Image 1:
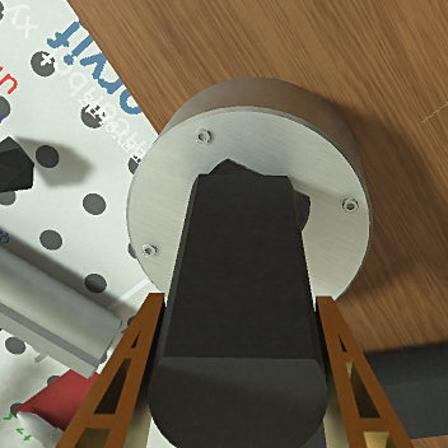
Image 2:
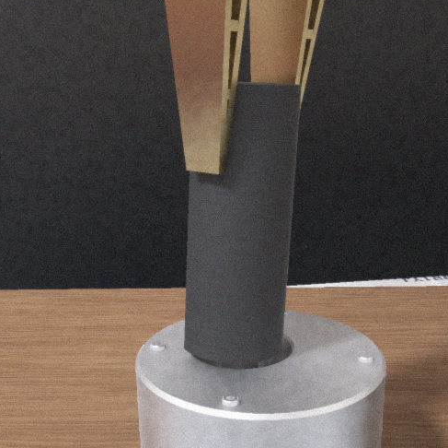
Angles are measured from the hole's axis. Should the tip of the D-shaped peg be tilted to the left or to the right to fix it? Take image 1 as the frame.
The tip should be tilted to the right.
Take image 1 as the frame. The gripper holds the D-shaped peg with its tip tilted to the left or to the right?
The tip is tilted to the left.
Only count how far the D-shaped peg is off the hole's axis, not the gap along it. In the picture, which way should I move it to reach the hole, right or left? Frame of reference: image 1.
right
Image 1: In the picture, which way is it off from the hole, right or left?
left
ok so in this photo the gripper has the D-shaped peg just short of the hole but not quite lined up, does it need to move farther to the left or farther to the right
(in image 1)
farther to the right
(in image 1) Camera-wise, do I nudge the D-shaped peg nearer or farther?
farther
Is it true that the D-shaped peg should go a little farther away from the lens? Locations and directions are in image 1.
Yes
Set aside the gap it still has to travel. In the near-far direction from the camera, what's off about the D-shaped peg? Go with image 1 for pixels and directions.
It's too near the camera.
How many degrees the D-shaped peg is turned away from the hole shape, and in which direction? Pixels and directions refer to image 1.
23.6° counterclockwise
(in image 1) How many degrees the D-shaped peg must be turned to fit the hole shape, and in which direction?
23.6° clockwise
